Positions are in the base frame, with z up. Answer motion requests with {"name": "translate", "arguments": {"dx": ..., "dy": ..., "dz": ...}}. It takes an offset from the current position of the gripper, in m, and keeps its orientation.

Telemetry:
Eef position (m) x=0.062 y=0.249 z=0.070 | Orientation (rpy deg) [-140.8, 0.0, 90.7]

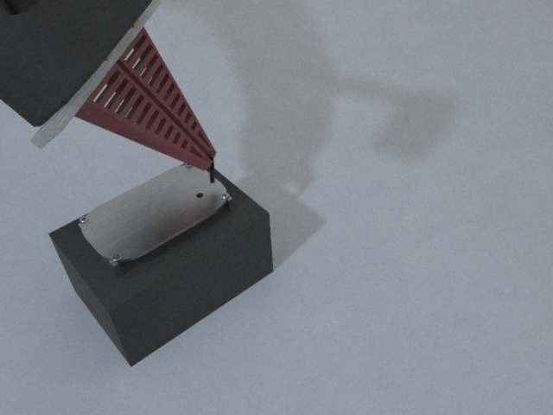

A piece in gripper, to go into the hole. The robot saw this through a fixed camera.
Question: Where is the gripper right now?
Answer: x=0.062 y=0.249 z=0.070
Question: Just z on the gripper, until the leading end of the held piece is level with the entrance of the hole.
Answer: {"name": "translate", "arguments": {"dx": 0.000, "dy": 0.000, "dz": -0.005}}
